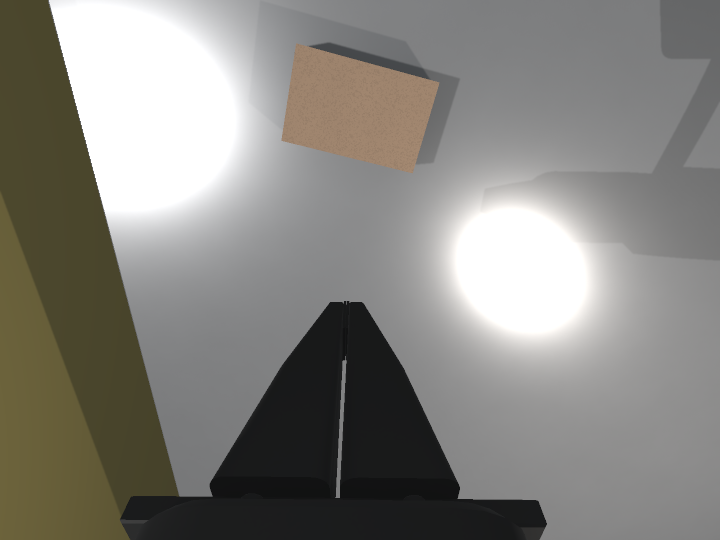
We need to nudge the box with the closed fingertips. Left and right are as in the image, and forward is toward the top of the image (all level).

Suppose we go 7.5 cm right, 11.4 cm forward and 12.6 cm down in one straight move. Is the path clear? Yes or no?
Yes
